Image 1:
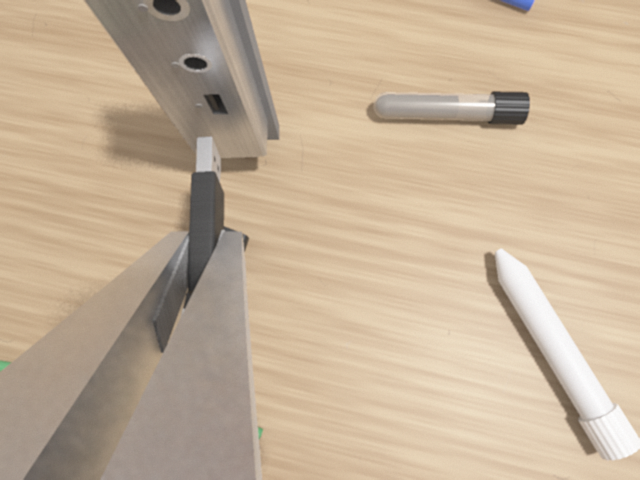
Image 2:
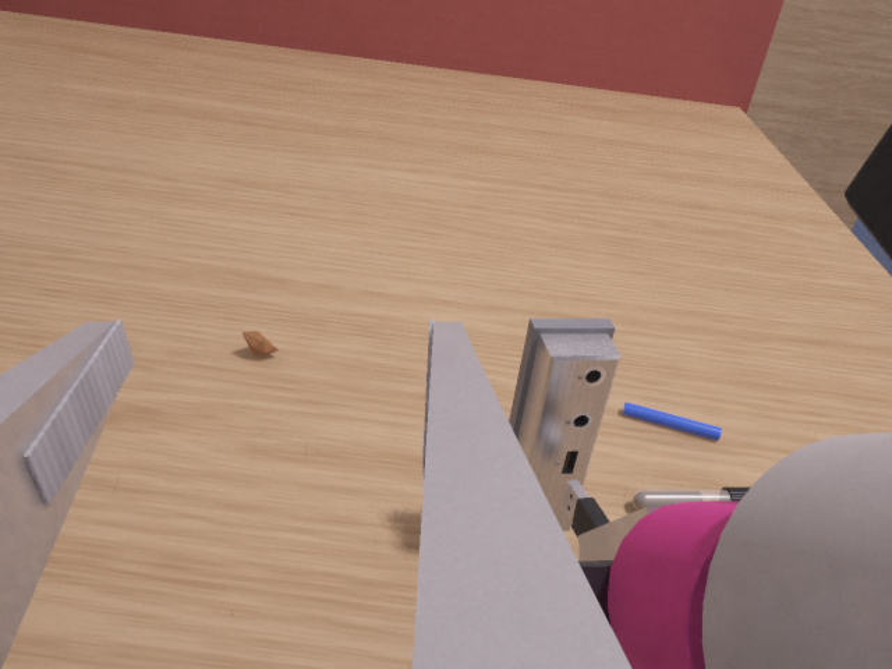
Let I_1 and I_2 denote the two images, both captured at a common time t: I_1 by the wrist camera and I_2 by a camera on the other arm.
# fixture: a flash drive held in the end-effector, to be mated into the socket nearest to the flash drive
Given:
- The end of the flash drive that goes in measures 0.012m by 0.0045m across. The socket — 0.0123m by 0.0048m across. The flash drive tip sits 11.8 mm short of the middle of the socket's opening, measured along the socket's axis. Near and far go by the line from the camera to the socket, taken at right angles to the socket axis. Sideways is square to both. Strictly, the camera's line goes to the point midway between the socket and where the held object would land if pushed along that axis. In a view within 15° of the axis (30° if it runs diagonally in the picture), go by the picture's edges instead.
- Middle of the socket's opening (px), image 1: [216, 104]
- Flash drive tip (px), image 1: [209, 148]
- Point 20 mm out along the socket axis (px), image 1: [214, 167]
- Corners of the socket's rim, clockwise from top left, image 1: [202, 94], [219, 93], [228, 114], [213, 114]
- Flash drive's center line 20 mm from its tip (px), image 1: [207, 207]
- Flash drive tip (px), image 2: [569, 492]
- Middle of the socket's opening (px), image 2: [569, 462]
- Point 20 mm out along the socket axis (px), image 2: [586, 499]
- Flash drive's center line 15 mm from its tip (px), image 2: [585, 517]
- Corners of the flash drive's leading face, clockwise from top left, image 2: [567, 480], [577, 479], [572, 505], [561, 505]
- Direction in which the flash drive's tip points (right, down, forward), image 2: [-0.24, -0.42, 0.88]
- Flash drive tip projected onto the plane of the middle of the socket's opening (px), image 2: [560, 471]
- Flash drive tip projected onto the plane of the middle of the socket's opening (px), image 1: [210, 112]
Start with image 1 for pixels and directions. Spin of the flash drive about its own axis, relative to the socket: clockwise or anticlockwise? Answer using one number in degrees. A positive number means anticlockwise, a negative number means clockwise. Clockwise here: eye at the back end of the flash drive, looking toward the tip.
-2
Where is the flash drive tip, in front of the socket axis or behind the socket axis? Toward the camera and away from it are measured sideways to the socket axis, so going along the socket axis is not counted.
Behind
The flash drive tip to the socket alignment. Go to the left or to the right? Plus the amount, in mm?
1.7 mm right
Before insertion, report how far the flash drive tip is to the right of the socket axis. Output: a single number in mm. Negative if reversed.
-1.7
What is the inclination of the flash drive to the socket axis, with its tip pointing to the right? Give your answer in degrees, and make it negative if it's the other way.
-1
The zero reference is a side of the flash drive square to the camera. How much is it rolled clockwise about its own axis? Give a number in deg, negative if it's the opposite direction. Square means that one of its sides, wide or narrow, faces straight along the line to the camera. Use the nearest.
-13
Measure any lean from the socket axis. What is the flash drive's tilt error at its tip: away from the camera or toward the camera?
The tip is off by 10° away from the camera.
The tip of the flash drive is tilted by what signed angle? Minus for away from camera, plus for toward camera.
-10°
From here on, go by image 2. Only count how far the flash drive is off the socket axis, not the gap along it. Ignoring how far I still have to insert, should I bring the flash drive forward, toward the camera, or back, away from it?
I should bring it forward.
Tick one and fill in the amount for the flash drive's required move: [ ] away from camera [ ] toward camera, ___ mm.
Toward camera, 2.6 mm
